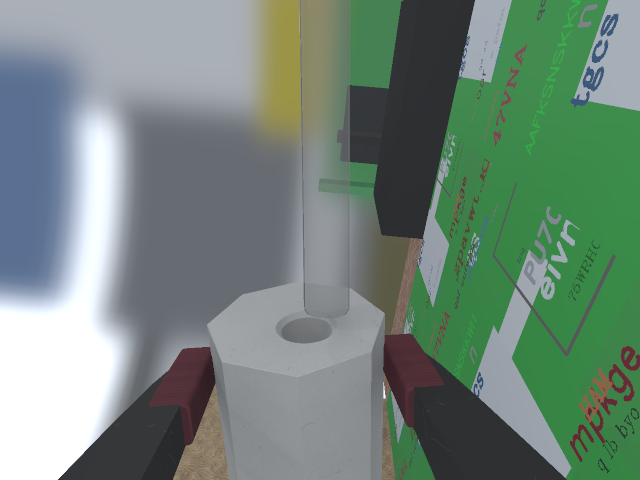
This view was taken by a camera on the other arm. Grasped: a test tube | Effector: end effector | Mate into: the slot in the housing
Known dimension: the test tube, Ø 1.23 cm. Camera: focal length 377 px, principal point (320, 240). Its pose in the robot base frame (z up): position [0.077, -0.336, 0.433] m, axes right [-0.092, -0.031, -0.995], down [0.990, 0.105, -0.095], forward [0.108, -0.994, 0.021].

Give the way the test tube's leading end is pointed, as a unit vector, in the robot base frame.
[0.99, -0.02, -0.10]
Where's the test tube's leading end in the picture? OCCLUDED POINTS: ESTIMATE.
(326, 311)
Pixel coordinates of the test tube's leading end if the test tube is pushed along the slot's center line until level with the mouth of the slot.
(327, 322)
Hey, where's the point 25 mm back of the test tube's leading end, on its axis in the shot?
(326, 219)
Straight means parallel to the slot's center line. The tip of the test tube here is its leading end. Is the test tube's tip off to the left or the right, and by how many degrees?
The left, 2°
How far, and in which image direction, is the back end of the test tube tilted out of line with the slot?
2° to the right
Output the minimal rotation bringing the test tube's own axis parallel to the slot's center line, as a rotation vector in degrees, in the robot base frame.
[-1, 1, -11]
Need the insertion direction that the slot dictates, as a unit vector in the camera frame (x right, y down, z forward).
[0.04, 0.95, 0.31]
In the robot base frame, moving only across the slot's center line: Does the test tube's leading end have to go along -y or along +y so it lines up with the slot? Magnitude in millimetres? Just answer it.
1.4 mm +y
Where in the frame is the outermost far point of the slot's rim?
(306, 313)
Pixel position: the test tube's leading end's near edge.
(327, 318)
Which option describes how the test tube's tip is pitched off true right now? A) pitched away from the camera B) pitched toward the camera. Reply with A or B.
B
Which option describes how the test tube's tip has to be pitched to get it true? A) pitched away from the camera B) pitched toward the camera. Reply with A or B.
A
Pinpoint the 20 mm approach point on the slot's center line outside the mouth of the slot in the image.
(302, 256)
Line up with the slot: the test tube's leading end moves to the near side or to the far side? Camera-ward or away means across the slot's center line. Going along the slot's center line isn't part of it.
Near side
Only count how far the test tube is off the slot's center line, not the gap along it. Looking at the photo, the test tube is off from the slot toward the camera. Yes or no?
No
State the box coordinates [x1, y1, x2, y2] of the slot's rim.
[281, 313, 331, 340]
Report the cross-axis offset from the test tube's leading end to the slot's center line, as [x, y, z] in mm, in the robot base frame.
[1.0, 1.4, 5.5]
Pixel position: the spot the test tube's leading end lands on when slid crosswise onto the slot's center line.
(305, 314)
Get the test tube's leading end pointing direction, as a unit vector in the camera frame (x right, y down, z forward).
[0.01, 0.99, 0.12]
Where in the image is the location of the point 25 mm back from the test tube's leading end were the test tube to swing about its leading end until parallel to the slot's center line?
(323, 222)
